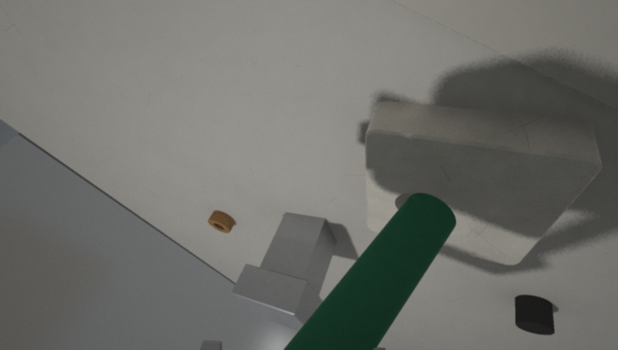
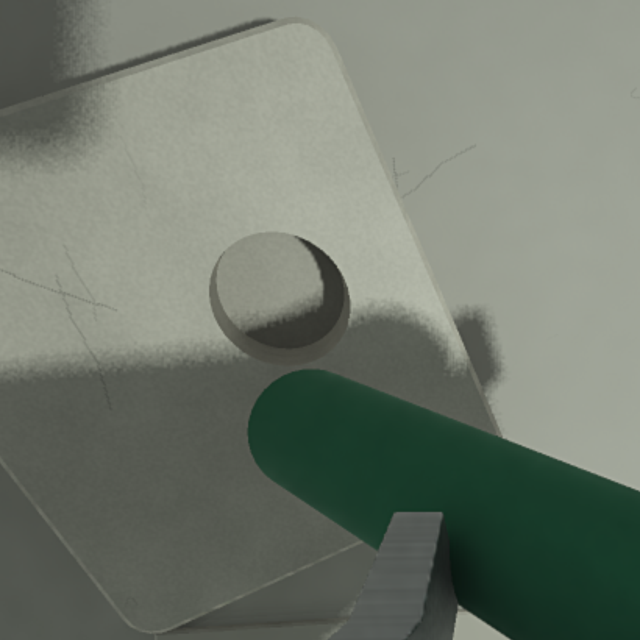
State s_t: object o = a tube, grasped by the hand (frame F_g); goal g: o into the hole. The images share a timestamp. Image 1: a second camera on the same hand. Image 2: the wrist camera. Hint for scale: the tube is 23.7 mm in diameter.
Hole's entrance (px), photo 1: (418, 206)
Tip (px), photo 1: (430, 213)
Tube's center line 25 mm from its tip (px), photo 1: (402, 250)
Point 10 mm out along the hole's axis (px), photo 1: (415, 221)
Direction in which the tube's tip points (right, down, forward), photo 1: [0.67, -0.56, 0.49]
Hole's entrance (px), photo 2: (282, 300)
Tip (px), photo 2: (312, 431)
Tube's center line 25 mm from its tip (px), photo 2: (373, 463)
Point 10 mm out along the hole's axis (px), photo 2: (281, 307)
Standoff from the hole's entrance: 17 mm
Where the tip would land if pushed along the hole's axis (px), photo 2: (310, 410)
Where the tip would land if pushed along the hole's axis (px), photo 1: (434, 185)
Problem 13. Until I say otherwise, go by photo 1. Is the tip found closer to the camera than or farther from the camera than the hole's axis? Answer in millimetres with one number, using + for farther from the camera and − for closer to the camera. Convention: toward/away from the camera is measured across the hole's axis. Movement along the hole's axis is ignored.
-21
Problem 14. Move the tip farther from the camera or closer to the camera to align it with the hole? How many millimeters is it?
21 mm farther
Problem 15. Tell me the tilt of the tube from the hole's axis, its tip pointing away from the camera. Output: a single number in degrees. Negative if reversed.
8
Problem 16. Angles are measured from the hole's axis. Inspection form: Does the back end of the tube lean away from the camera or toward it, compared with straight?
The back end leans 8° toward the camera.
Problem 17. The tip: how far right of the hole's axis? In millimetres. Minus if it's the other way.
6
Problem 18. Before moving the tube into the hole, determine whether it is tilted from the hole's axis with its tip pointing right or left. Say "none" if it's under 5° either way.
Right
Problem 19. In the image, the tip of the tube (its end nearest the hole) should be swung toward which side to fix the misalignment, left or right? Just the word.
left
